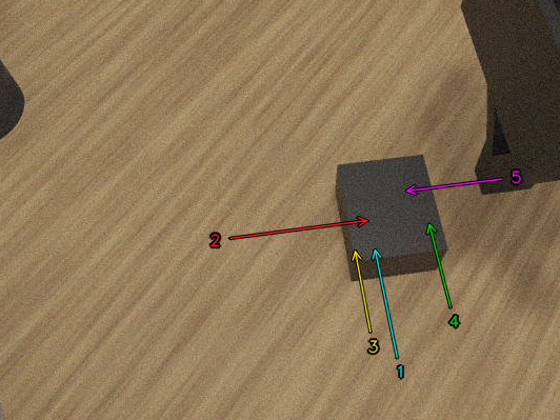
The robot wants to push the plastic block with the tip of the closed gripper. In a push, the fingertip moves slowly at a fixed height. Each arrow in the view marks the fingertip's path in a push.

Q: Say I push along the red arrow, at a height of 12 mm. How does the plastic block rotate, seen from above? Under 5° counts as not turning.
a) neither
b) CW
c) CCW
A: a
